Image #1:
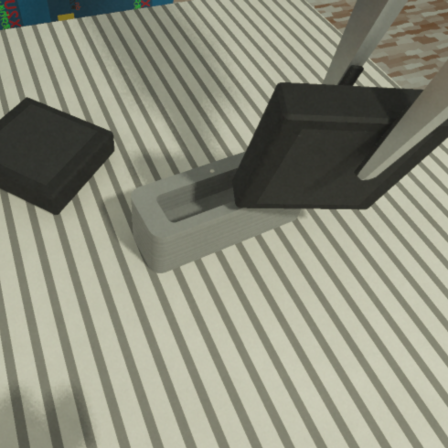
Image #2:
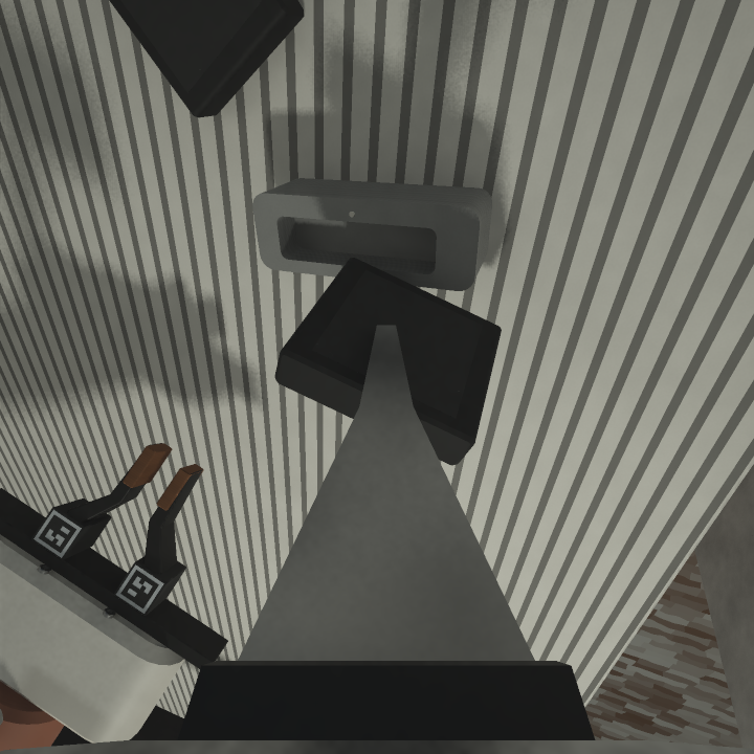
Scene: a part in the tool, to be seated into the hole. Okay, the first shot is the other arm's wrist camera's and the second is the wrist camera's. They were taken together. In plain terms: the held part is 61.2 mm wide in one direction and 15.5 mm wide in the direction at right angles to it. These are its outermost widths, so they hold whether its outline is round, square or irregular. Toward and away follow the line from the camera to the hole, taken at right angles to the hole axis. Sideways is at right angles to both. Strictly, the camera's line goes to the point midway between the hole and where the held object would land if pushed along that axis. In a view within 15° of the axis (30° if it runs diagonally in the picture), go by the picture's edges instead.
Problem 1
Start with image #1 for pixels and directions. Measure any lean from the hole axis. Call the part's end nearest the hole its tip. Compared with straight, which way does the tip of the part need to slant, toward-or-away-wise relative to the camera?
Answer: Toward the camera
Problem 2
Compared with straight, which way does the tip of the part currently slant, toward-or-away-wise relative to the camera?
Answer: Away from the camera
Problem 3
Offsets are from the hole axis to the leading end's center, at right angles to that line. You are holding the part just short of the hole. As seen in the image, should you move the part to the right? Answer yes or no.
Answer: No
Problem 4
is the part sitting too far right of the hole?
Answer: yes
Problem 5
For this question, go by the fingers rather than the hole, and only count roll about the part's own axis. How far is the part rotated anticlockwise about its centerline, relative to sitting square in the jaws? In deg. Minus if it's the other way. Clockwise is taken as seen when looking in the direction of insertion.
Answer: -22.2
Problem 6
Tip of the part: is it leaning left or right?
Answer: Left.
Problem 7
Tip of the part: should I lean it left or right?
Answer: Right.
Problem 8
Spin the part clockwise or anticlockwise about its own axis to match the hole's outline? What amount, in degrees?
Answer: 22.3° anticlockwise
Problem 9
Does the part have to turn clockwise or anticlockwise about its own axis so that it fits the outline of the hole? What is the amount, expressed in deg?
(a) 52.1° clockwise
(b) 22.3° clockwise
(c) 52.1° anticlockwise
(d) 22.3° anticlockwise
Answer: d
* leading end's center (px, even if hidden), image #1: (299, 195)
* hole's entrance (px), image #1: (224, 188)
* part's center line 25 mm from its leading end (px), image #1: (326, 160)
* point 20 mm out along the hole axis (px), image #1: (231, 155)
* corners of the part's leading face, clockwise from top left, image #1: (233, 181), (358, 183), (365, 208), (237, 207)
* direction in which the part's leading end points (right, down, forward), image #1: [-0.11, 0.42, 0.90]
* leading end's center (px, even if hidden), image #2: (420, 305)
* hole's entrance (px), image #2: (353, 244)
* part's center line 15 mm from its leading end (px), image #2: (409, 329)
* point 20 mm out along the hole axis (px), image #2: (331, 262)
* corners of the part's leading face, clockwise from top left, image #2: (353, 257), (499, 327), (483, 351), (344, 285)
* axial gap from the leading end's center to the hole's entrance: 3.1 mm
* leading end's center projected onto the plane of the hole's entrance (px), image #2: (422, 302)
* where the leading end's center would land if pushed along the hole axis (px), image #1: (297, 199)
